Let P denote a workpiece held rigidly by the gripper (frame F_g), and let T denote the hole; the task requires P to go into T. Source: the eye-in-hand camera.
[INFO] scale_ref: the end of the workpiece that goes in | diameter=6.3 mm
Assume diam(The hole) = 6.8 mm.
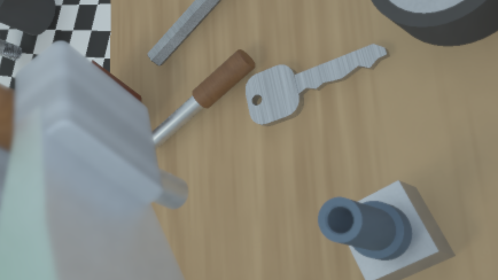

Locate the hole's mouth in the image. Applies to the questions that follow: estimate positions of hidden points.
(339, 219)

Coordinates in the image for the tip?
(174, 193)

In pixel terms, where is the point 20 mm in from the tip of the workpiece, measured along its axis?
(110, 165)

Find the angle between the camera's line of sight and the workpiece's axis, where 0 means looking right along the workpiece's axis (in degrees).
36

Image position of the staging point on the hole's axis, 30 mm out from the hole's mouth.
(277, 202)

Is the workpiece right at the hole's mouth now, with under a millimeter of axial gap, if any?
No

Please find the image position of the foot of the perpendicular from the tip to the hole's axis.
(180, 175)

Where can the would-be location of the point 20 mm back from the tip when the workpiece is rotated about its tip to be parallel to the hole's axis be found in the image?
(104, 175)

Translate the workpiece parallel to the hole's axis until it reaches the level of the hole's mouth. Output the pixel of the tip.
(335, 233)

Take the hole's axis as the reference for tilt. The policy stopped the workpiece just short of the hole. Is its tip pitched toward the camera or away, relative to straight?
Its tip is pitched away from the camera.

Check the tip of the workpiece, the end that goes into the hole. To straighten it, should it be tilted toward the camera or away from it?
Toward the camera

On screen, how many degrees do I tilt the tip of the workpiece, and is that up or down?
6°, up

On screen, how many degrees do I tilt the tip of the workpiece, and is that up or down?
6°, up
